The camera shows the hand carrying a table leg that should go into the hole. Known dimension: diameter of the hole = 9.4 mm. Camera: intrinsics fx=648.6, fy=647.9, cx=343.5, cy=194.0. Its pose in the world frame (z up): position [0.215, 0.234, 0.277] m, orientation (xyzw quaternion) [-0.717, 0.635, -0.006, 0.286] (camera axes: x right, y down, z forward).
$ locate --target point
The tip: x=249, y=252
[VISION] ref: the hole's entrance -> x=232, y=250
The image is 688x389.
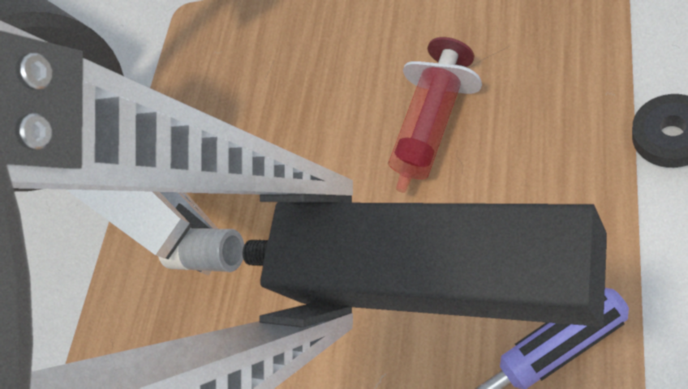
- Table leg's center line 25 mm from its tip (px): x=320, y=255
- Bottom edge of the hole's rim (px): x=231, y=265
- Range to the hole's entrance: 20.5 cm
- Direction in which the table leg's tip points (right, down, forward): [-0.87, 0.01, 0.49]
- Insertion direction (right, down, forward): [-0.87, 0.01, 0.49]

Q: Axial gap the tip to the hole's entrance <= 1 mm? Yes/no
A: No
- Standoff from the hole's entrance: 9 mm
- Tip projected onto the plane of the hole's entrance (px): x=227, y=251
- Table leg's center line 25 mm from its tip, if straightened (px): x=320, y=255

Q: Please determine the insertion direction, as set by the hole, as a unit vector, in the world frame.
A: [0.00, 0.99, -0.10]

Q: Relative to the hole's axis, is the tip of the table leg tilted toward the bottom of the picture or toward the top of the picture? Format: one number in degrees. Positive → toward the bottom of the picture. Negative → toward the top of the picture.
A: 0

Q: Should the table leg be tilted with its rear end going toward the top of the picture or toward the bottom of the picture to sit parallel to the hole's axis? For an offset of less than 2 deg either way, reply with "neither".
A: neither

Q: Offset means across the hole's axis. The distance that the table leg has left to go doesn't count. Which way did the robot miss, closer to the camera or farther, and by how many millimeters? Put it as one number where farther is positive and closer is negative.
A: -2 mm

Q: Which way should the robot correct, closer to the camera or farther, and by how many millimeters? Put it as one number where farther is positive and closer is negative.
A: +2 mm

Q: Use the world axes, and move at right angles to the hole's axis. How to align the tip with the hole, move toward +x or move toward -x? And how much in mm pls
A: +x, 1 mm

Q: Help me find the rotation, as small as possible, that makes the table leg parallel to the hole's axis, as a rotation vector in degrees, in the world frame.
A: [0, 0, 0]
